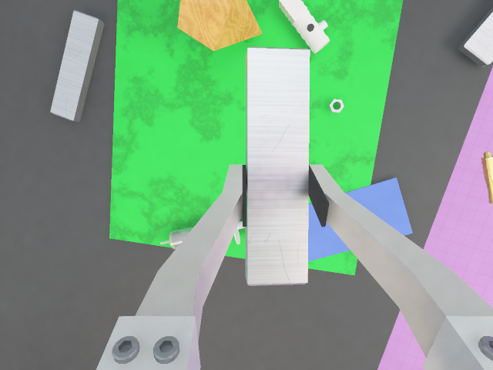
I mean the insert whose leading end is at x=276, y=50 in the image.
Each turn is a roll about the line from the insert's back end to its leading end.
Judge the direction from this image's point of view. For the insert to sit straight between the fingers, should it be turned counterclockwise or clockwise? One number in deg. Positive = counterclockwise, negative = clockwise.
5
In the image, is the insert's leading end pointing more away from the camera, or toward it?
Away
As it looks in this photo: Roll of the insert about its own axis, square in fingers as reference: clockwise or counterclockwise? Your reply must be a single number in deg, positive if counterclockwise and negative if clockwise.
-5
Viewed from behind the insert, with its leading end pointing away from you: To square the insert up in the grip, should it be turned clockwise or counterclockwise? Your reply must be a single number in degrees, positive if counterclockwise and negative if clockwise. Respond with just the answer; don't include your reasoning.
5
